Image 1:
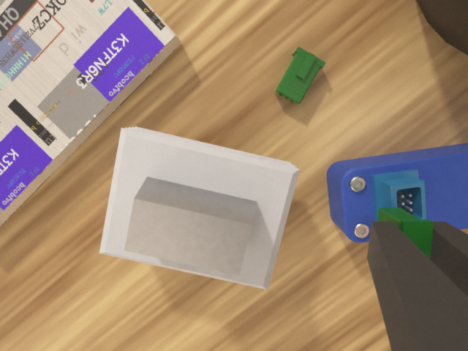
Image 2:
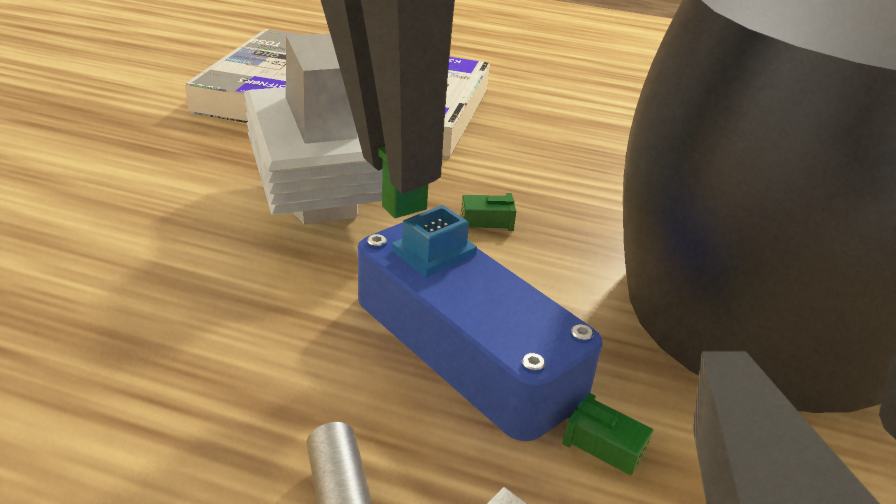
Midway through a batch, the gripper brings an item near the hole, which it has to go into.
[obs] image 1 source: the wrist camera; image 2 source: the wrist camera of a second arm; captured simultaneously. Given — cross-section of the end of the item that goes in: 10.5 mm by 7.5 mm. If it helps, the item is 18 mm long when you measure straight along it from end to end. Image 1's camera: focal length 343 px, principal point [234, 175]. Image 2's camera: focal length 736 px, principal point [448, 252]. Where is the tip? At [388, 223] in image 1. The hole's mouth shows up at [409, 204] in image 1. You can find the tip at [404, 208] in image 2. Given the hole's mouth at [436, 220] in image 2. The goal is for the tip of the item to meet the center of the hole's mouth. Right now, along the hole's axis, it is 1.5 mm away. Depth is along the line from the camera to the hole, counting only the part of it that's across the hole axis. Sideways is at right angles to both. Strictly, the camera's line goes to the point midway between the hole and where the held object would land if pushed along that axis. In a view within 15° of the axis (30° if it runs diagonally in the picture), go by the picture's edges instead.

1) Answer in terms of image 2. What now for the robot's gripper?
Twist the item 8° anticlockwise, as seen from its rear end. Shift the item 8.7 mm to the right and 2.9 mm nearer to the camera. Then push it straight in.
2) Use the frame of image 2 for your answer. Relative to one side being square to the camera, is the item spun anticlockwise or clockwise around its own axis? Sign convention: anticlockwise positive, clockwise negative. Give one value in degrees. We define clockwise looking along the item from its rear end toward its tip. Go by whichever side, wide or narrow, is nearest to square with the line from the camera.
31
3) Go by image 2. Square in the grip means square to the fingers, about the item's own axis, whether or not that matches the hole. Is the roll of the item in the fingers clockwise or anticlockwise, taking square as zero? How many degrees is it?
0°
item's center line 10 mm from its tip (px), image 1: [403, 233]
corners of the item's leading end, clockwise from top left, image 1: [377, 207], [401, 207], [398, 238], [375, 238]
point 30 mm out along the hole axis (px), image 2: [442, 117]
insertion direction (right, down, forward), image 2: [-0.06, 0.82, 0.57]
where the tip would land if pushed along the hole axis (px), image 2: [404, 212]
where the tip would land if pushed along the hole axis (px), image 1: [386, 221]
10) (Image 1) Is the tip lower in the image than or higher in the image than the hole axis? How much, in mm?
8.6 mm lower
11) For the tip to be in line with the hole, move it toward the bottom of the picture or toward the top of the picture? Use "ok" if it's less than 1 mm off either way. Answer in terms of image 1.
up
